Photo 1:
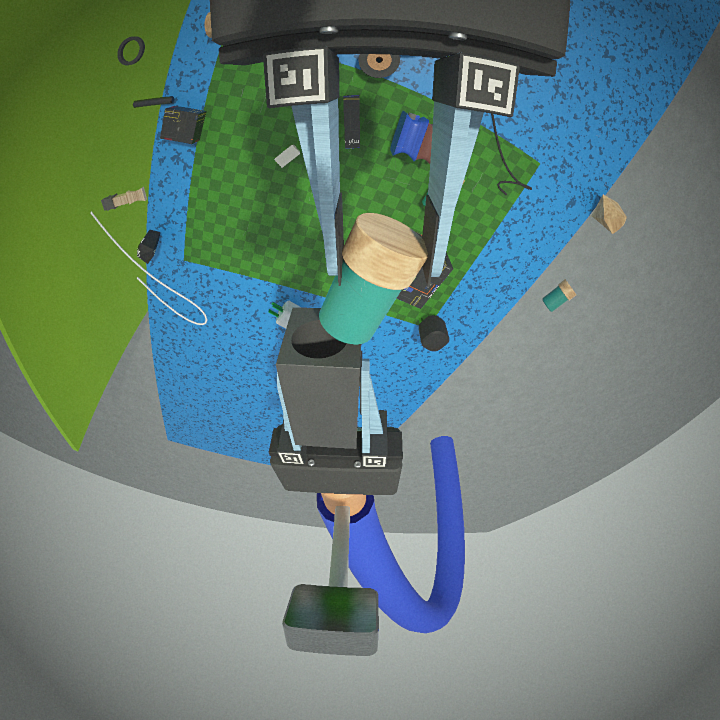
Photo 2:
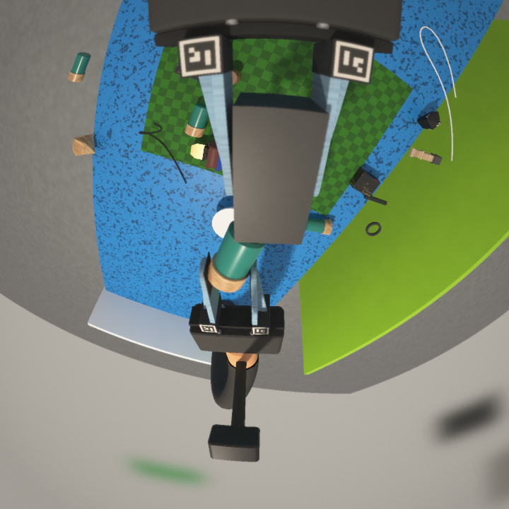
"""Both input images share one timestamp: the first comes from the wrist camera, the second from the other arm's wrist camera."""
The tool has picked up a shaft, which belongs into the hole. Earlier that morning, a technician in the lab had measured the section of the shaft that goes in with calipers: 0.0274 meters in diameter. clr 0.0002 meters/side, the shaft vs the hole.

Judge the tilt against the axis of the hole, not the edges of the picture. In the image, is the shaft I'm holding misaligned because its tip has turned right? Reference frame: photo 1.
No
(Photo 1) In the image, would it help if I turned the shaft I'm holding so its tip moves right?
Yes
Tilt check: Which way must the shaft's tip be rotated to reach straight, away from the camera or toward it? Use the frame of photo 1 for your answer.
The tip must be rotated 4° toward the camera.
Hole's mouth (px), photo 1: [319, 338]
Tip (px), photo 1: [345, 324]
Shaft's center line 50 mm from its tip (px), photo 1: [392, 237]
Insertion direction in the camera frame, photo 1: [-0.05, 0.69, 0.72]
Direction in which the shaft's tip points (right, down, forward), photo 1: [-0.40, 0.61, 0.69]
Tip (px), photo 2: [249, 230]
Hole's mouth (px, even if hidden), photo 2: [269, 222]
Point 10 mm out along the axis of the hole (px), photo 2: [268, 234]
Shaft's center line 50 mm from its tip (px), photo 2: [226, 275]
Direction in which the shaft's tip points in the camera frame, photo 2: [0.40, -0.64, -0.66]
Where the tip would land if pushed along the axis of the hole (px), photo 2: [249, 221]
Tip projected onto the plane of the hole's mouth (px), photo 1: [345, 337]
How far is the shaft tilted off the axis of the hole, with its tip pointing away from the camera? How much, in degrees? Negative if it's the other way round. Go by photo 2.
2
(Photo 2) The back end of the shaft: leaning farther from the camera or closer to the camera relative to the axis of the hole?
Closer
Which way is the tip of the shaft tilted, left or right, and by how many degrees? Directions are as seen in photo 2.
Right, 21 degrees
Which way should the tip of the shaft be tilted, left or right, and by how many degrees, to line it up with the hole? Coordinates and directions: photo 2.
Left, 21 degrees
